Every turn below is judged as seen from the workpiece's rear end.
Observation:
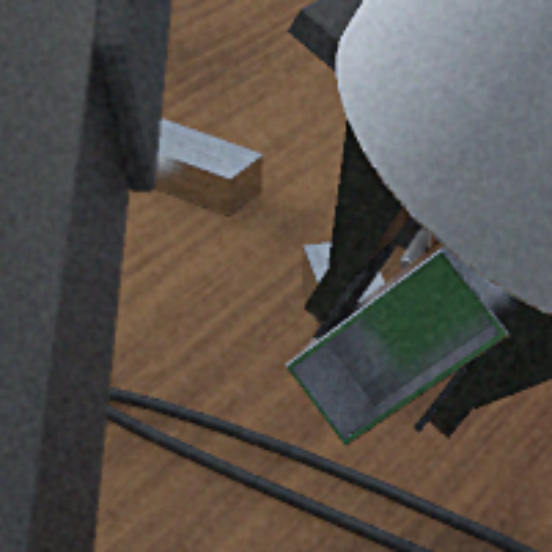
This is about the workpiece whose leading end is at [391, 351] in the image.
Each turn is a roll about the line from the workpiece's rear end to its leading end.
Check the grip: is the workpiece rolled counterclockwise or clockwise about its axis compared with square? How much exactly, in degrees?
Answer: Counterclockwise, 14 degrees

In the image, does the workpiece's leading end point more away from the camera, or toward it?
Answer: Toward
